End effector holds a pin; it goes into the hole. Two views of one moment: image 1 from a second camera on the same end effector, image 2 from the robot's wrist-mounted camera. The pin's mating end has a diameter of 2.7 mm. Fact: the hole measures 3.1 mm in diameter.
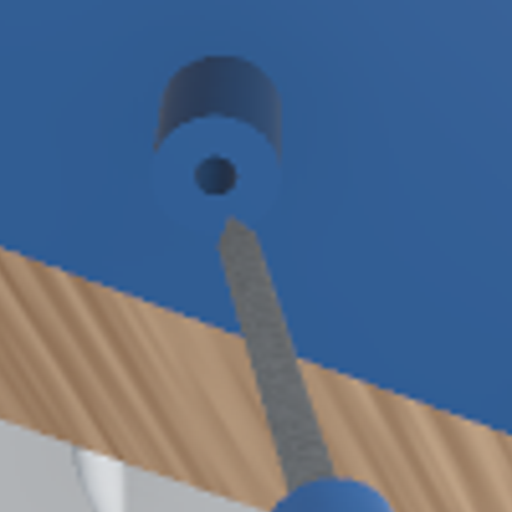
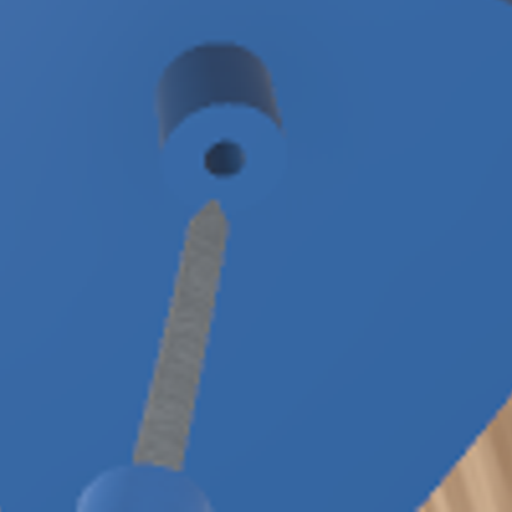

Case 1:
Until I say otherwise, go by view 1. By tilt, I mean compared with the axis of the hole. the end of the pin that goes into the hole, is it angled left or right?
left
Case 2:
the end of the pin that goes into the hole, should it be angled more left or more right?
right
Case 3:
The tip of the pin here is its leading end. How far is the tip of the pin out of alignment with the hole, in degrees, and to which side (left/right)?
9 degrees, left
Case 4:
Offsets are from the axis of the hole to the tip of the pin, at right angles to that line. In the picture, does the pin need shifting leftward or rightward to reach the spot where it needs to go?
It needs shifting leftward.
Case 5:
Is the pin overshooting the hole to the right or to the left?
right
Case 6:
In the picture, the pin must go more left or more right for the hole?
More left
